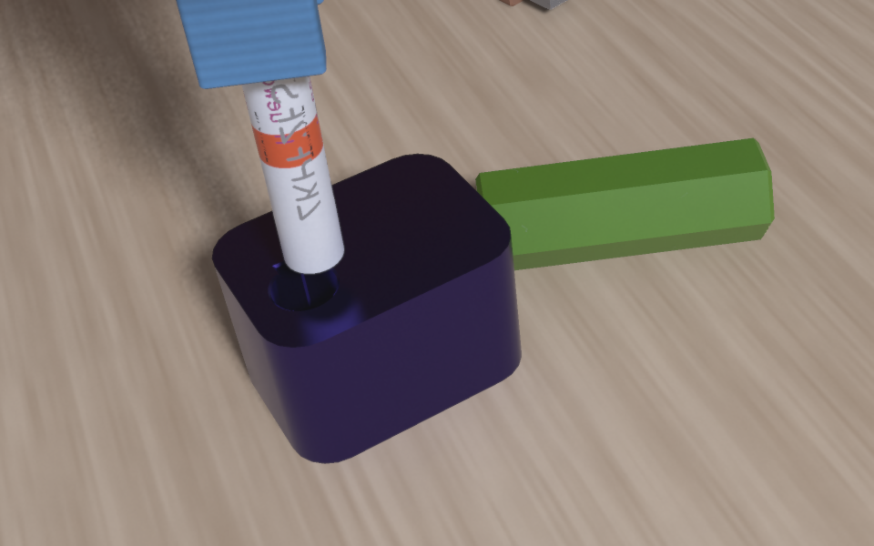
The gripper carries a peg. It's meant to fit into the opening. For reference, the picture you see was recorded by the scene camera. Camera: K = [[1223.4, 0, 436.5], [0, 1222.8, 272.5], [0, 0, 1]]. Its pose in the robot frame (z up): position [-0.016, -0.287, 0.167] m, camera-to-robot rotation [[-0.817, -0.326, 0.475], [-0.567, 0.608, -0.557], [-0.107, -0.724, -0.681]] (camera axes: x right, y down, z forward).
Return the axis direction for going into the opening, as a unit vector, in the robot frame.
[0.00, 0.00, -1.00]
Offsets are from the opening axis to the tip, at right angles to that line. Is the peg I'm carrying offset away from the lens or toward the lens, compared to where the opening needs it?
It's offset away from the lens.
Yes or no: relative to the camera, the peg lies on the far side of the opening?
Yes
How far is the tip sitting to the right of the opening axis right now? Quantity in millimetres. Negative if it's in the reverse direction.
+3.7
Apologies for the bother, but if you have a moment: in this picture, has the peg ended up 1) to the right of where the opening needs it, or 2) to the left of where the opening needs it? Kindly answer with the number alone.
1
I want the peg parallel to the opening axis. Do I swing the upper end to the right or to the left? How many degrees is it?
left, 1°
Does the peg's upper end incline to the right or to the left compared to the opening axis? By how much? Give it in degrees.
right, 1°
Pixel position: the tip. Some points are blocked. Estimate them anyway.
(314, 252)
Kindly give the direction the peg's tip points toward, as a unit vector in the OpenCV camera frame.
[0.09, 0.72, 0.69]
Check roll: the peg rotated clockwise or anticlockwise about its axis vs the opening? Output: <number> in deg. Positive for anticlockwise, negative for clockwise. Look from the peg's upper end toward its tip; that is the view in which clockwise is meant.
-25
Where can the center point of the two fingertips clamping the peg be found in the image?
(264, 34)
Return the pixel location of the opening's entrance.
(303, 285)
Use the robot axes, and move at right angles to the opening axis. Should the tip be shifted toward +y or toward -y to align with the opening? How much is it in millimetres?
+y, 3.4 mm
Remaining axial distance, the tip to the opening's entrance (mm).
7.3 mm
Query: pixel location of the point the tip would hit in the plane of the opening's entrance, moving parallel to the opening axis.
(320, 278)
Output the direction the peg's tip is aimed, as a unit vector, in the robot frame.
[0.02, 0.00, -1.00]
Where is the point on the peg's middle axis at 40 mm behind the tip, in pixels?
(278, 93)
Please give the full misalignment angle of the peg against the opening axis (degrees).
1°
